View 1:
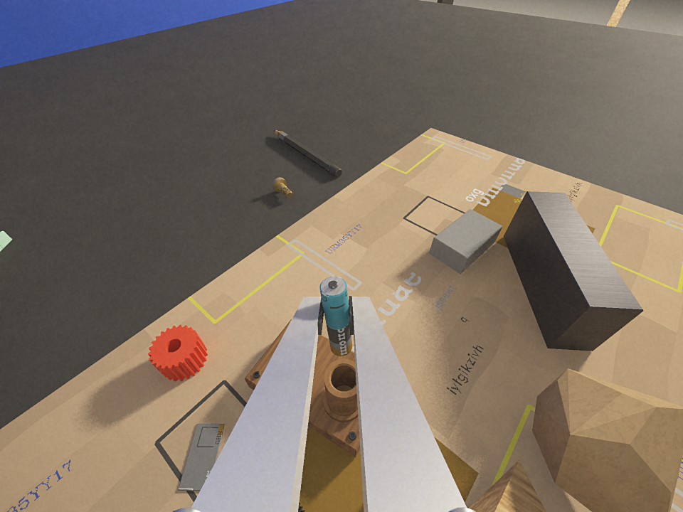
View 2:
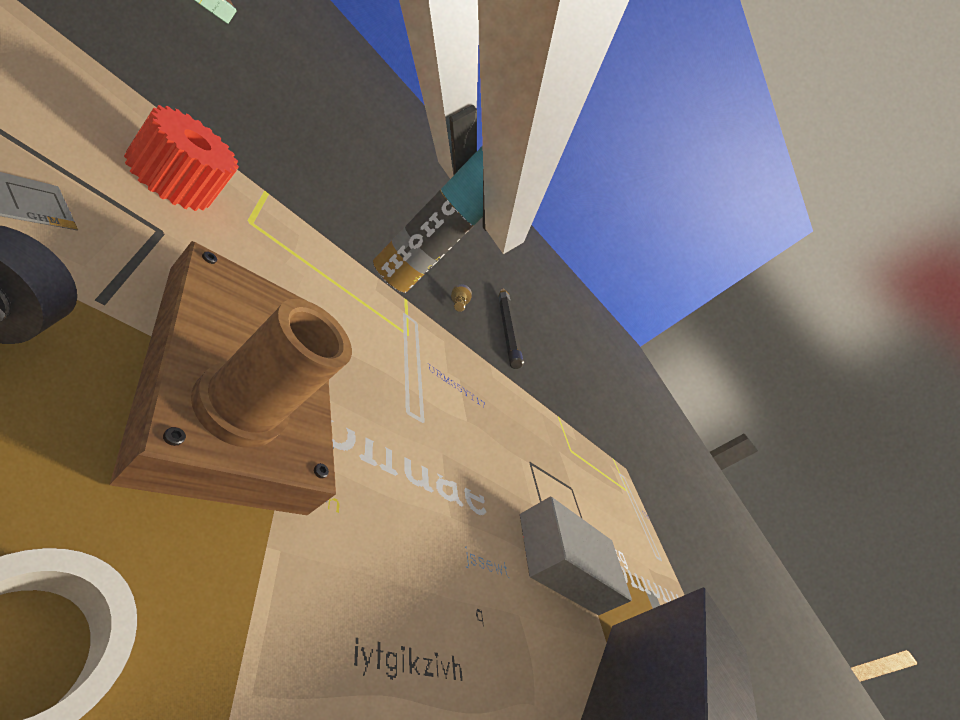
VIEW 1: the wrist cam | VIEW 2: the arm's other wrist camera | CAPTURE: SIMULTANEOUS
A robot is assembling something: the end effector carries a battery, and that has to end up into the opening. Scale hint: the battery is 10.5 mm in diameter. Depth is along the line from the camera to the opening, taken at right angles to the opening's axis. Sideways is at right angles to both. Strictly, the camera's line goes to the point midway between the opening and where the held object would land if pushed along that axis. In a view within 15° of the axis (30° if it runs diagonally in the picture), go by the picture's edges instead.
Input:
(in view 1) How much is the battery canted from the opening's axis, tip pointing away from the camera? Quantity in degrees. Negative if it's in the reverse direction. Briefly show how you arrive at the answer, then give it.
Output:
Tip at (341, 346)
30 mm back along its center line: (336, 308)
If it were straight, that would be at (341, 312)
The difference has a component of 4.1 px further from the camera
At about 2.09 px/mm, that's 4.1 / 2.09 = 2.0 mm
Its top leans asin(2.0 / 30) = 4° that way, so its tip points nearer to the camera
So: -4
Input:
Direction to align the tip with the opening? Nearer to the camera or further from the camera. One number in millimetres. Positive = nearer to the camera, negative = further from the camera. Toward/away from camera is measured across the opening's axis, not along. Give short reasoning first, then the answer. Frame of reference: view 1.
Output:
View 1: tip at (341, 346), opening at (343, 377)
View 2: tip at (389, 276), opening at (317, 332)
Let g be the gap along the axis, d the offset away from view 1's camera, and s the offset to the right in view 1
s ≈ -1.2 mm
In view 1 it looks 13.7 mm out along the axis: 0.37 g + 0.93 d + 0.01 s = 13.7
In view 2 it looks 20.7 mm out along the axis: 0.83 g + 0.48 d - 0.28 s = 20.7
Solving: g = 20.8 mm, d = 6.5 mm
So: 6.5
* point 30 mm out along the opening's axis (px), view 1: (344, 350)
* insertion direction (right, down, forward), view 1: [0.00, 0.68, 0.74]
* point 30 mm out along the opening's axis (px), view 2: (403, 249)
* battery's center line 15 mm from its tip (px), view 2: (434, 231)
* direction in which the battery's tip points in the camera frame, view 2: [-0.73, 0.63, 0.28]
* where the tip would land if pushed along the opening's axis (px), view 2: (334, 328)
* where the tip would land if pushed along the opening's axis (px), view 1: (341, 365)
